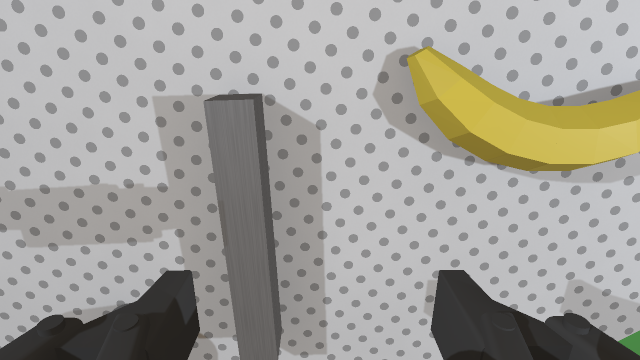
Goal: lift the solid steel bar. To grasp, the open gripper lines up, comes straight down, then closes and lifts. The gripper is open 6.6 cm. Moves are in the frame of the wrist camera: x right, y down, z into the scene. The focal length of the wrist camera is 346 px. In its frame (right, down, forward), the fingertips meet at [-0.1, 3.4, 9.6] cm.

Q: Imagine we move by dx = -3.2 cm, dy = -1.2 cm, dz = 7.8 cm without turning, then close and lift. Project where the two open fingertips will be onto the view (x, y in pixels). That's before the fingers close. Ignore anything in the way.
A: [188, 223] and [320, 222]

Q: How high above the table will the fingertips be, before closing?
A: 0.8 cm

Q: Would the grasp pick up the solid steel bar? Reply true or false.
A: true

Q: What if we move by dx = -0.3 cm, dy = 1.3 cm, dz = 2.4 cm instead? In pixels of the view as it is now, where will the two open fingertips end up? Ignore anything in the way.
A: [212, 314] and [402, 313]

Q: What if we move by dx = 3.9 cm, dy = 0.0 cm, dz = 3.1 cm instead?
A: [333, 272] and [513, 271]

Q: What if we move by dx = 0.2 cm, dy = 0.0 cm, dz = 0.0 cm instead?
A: [201, 301] and [440, 300]

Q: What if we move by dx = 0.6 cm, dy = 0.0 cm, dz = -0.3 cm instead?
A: [213, 305] and [458, 304]
